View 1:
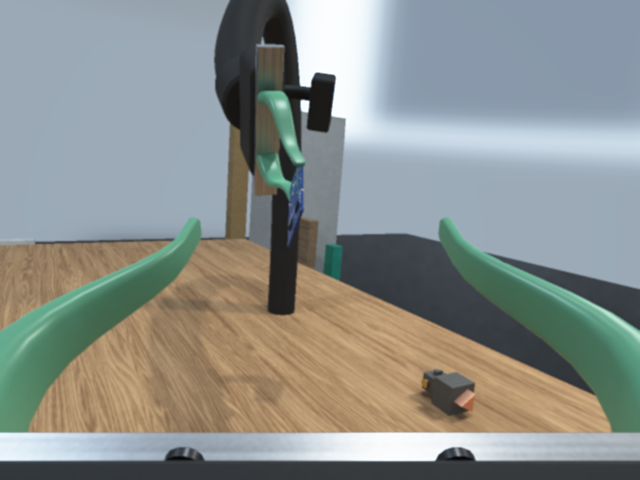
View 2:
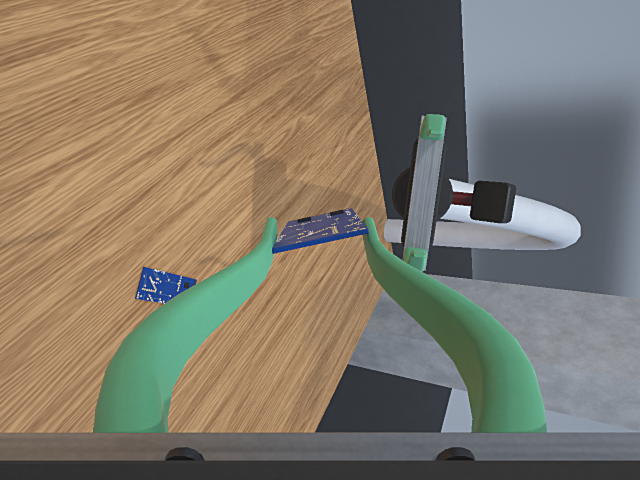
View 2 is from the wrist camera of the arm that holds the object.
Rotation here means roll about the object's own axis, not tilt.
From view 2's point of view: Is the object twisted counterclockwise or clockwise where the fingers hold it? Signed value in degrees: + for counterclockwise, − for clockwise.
12
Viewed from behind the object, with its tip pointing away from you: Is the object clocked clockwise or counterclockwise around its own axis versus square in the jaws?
counterclockwise
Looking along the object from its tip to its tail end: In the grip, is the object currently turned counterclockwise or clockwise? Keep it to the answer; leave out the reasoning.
clockwise
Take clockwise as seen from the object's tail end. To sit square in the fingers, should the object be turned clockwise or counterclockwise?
clockwise
